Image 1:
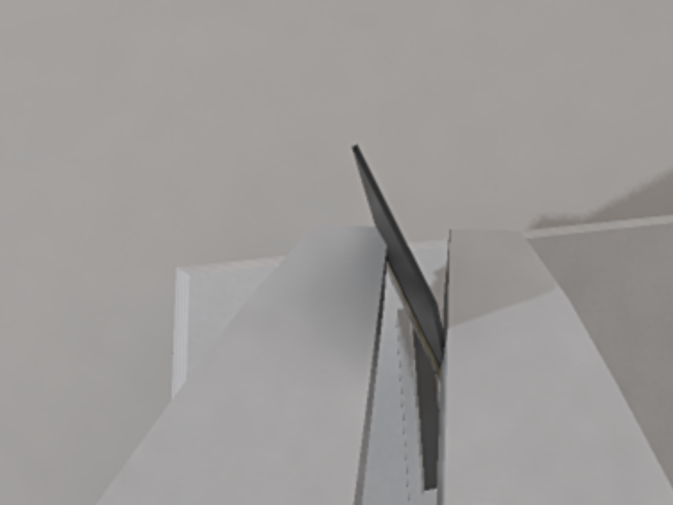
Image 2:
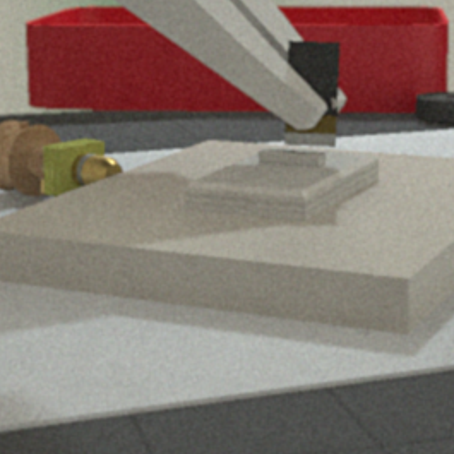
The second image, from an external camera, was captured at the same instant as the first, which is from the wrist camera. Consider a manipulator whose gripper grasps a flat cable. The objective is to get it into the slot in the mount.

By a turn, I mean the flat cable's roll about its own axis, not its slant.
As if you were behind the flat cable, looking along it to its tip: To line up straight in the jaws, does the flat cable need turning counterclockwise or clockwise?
Clockwise
